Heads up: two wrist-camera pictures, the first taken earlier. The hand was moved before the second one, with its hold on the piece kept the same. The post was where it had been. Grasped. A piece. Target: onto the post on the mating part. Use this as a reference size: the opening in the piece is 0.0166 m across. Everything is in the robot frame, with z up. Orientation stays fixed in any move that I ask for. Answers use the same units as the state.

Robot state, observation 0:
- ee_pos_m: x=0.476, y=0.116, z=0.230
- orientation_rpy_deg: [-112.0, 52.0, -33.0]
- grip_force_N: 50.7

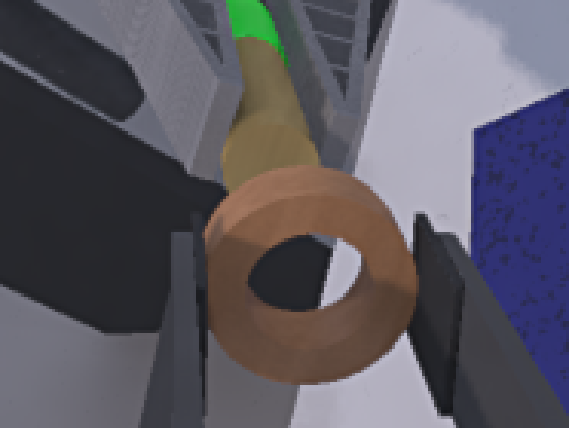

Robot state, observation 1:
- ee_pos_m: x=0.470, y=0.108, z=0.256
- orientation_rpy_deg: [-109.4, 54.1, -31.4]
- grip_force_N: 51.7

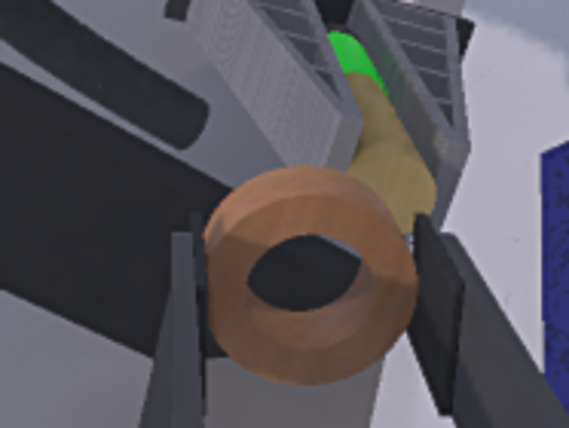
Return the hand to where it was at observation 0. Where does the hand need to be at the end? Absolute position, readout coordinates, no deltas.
x=0.476, y=0.116, z=0.230

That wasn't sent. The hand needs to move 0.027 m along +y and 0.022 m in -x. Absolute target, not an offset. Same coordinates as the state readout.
x=0.448, y=0.135, z=0.256
